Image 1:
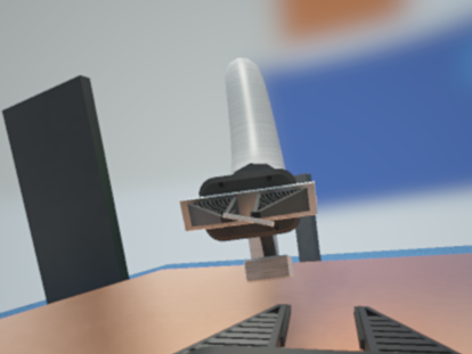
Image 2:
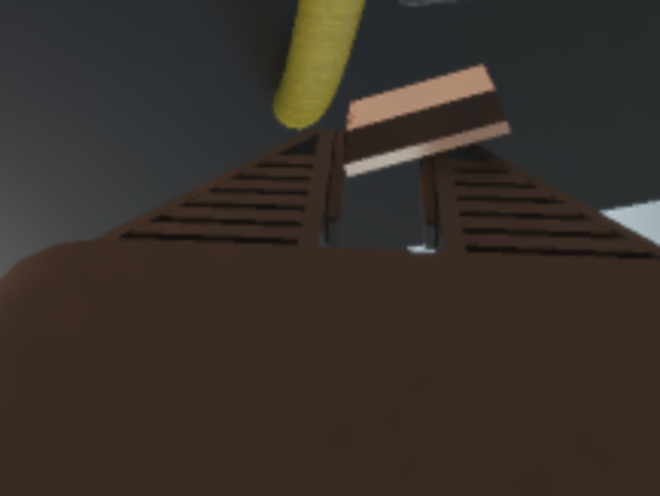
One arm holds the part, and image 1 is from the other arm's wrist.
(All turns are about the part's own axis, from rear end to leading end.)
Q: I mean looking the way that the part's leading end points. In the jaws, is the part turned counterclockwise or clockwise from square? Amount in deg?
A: 18° counterclockwise
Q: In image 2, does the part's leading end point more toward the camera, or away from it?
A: Away
